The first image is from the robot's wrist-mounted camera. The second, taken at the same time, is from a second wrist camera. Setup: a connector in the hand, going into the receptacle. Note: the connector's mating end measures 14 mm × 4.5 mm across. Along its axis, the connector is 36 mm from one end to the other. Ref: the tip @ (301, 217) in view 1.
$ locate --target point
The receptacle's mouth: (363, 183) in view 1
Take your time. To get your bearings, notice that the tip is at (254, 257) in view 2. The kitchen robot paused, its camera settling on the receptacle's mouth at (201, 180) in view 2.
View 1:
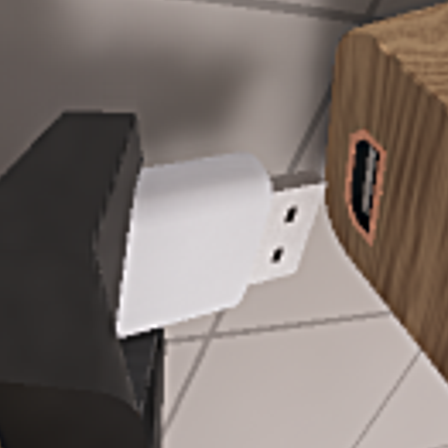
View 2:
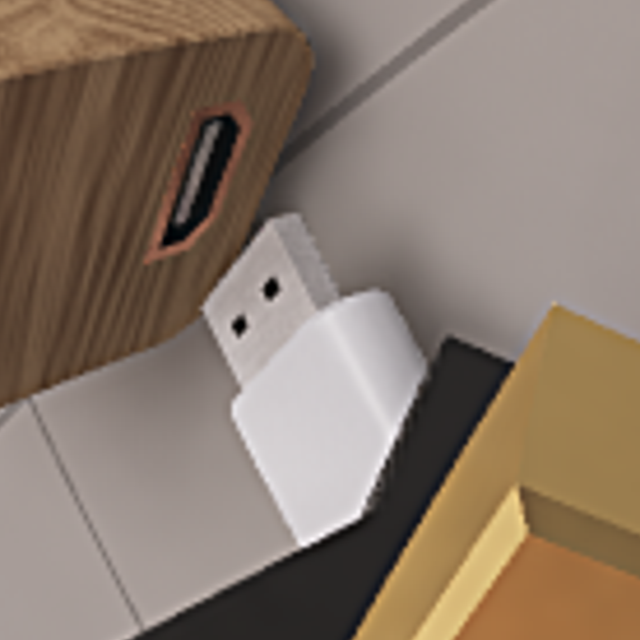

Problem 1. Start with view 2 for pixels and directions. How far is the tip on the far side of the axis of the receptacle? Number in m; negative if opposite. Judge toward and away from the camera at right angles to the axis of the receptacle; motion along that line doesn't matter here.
-0.001
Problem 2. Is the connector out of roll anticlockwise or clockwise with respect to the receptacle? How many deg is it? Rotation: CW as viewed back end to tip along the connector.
anticlockwise, 1.9°
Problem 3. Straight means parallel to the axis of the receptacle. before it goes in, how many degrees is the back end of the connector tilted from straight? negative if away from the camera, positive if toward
-9.1°
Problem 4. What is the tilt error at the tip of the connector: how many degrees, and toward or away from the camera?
9.1° toward the camera
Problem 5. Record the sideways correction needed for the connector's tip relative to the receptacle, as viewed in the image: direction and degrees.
Left, 14.4°
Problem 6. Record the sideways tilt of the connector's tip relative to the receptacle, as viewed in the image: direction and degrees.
Right, 14.4°
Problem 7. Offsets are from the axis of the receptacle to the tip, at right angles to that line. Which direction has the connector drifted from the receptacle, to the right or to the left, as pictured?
It has drifted to the left.
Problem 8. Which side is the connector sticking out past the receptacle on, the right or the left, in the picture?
left
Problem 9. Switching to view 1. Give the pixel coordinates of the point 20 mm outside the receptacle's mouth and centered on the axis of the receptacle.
(221, 238)
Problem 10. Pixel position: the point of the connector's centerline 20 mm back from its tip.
(158, 249)
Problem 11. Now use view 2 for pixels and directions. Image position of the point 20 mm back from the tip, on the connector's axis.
(366, 470)
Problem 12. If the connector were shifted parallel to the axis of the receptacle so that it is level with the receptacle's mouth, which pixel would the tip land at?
(188, 183)
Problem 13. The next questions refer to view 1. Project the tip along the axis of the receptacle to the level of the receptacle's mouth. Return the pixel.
(369, 190)
